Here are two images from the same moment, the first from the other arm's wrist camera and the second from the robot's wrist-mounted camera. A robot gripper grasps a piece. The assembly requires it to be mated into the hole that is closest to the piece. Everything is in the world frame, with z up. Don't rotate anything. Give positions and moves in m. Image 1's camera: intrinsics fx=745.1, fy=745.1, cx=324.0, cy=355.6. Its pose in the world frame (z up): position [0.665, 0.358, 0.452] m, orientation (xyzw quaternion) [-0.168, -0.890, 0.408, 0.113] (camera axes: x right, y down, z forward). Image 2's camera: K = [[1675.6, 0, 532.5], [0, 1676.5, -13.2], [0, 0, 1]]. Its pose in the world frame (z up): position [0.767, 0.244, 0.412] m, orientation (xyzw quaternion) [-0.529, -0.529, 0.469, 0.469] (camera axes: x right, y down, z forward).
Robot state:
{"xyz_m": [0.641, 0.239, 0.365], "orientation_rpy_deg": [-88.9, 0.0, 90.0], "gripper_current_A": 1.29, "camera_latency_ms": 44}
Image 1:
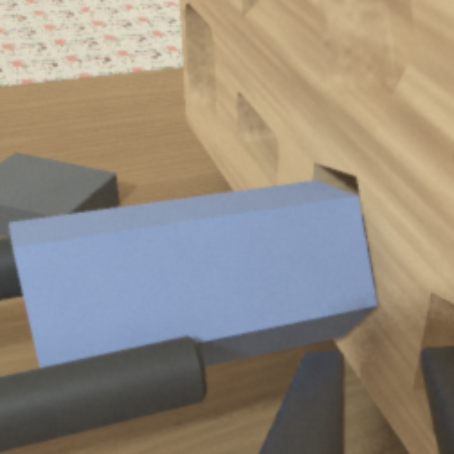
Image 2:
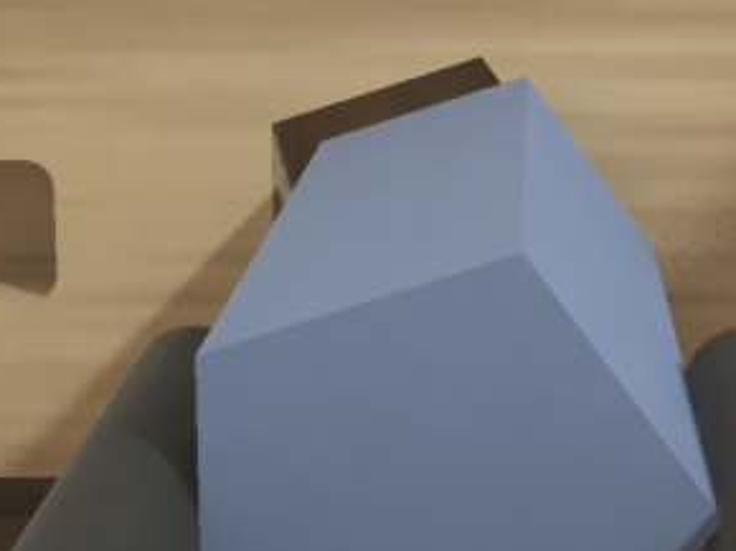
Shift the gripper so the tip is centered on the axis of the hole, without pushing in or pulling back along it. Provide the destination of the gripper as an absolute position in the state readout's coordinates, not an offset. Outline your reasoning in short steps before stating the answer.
Now at [0.641, 0.239, 0.365]
Move by [0.000, -0.005, 0.001]
x: 0.641 + 0.000 = 0.641
y: 0.239 - 0.005 = 0.234
z: 0.365 + 0.001 = 0.366
Final answer: [0.641, 0.234, 0.366]
